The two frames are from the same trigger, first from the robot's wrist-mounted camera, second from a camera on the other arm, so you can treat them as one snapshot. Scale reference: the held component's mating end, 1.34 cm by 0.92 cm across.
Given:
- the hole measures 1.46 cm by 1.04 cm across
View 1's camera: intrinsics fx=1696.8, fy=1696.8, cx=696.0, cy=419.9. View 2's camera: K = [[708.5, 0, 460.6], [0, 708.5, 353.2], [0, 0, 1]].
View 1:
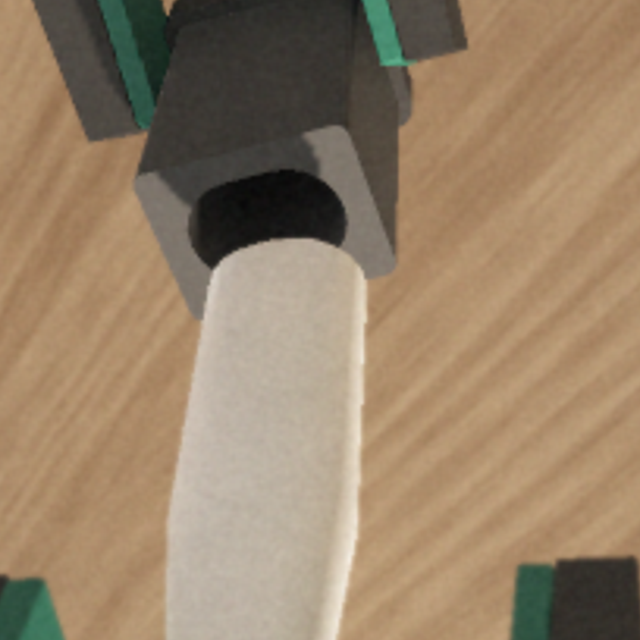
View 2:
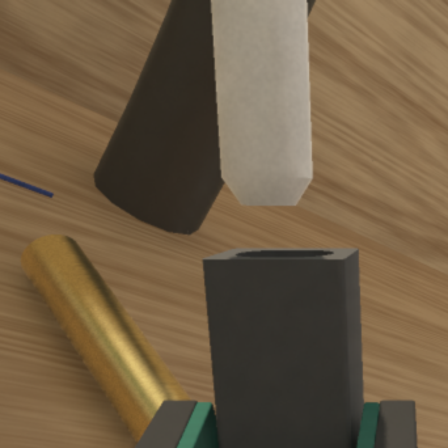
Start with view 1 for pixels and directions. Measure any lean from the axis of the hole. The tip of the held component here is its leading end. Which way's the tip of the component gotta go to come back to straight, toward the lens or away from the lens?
Away
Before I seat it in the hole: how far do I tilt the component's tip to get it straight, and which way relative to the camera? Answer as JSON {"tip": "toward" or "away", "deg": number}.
{"tip": "away", "deg": 2}
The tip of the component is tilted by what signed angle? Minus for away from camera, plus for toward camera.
+2°
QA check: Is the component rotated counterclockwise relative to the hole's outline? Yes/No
No
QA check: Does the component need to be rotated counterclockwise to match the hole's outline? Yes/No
Yes
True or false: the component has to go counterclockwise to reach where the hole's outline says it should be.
True.
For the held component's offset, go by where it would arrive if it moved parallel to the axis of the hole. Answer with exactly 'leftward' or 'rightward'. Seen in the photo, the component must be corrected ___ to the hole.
leftward
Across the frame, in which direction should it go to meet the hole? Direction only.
left
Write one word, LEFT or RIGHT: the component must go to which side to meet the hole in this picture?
LEFT
